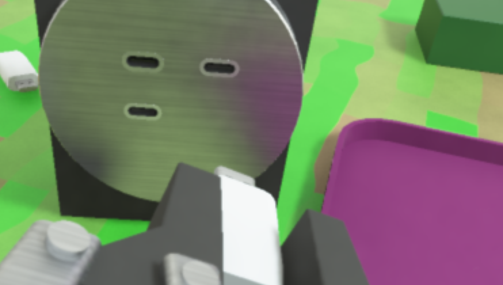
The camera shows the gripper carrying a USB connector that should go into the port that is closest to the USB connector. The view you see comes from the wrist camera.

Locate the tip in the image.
(234,176)

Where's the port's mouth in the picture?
(219,68)

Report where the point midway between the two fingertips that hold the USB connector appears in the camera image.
(235,242)

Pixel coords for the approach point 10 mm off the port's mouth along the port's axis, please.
(220,85)

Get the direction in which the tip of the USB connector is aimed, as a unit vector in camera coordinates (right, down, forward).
[0.00, -0.68, 0.74]

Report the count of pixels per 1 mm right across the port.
3.7

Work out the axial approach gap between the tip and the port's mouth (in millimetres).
58.7

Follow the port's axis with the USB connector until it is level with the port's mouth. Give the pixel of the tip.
(226,47)

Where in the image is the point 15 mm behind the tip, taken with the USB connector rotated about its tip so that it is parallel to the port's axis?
(237,227)

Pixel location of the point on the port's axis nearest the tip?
(225,200)

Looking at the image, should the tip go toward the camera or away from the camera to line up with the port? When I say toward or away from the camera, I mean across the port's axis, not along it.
Away

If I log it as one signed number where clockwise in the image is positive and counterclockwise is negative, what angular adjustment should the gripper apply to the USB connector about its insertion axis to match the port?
-19°

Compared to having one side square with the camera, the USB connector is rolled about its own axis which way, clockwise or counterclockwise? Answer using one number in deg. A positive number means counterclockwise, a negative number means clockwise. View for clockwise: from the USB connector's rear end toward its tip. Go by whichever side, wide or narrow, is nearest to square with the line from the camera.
-27
